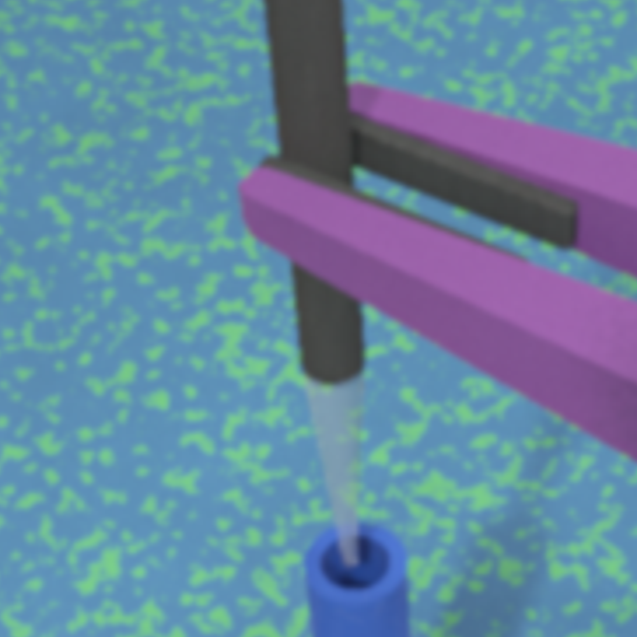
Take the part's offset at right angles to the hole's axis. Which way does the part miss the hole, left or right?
left
